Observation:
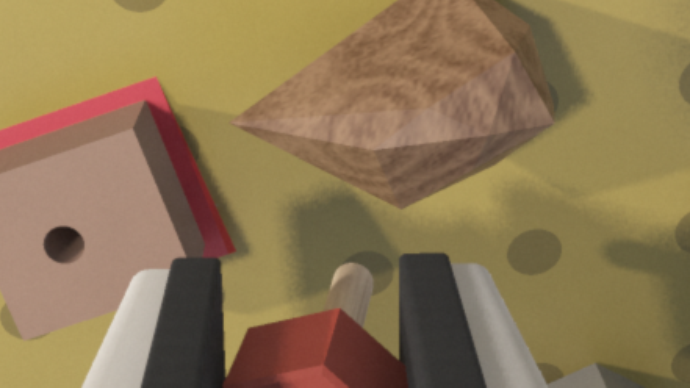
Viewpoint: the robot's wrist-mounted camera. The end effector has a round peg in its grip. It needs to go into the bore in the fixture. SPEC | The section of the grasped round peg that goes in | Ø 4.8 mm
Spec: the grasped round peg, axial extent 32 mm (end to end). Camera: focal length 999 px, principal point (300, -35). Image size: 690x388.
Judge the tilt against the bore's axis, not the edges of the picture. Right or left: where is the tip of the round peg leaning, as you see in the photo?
right
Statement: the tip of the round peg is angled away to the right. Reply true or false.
true
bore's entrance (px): (64, 244)
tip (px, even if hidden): (354, 279)
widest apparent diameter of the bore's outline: 42 px
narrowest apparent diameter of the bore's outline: 37 px
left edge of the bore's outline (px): (43, 241)
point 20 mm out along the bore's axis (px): (20, 337)
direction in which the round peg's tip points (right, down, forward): [0.20, -0.21, 0.96]
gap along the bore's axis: 5.0 mm
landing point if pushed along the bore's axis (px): (352, 258)
